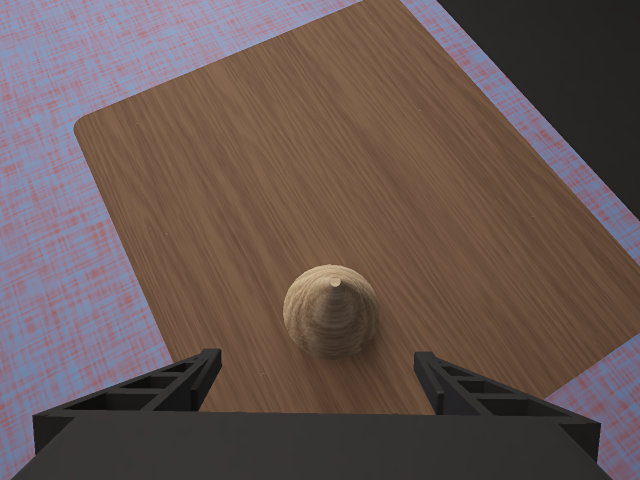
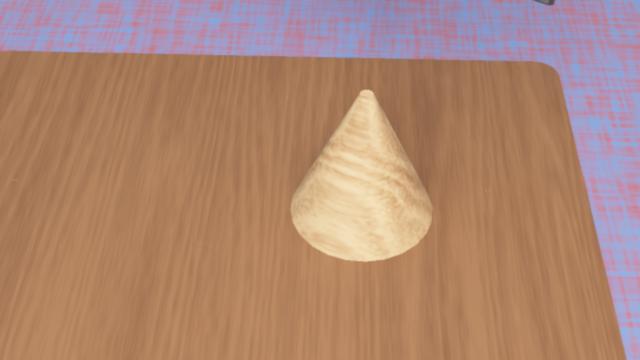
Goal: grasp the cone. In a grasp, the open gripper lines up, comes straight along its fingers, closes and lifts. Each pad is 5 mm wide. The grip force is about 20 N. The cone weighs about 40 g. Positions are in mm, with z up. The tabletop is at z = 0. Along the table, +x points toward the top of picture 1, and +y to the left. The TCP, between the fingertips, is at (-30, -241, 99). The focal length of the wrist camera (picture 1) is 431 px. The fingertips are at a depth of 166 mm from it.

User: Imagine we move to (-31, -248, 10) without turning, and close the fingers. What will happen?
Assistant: The fingers miss it, and close on air.

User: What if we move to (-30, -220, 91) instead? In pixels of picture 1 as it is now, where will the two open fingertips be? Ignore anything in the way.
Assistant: (172, 360) and (356, 363)

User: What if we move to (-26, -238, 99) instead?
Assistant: (213, 347) and (403, 349)

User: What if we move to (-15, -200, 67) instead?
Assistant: (149, 333) and (308, 335)

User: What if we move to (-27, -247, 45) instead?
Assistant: (255, 366) and (402, 368)
